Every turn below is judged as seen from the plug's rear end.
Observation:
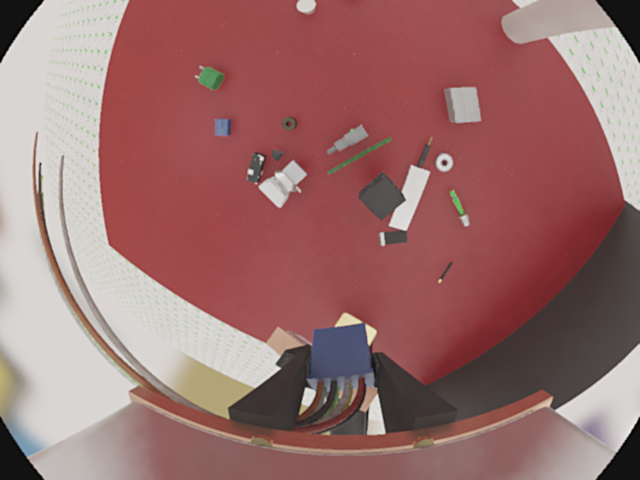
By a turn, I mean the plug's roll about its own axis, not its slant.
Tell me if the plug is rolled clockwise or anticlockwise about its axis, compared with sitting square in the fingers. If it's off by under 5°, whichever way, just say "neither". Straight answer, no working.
anticlockwise
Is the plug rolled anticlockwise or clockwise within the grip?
anticlockwise
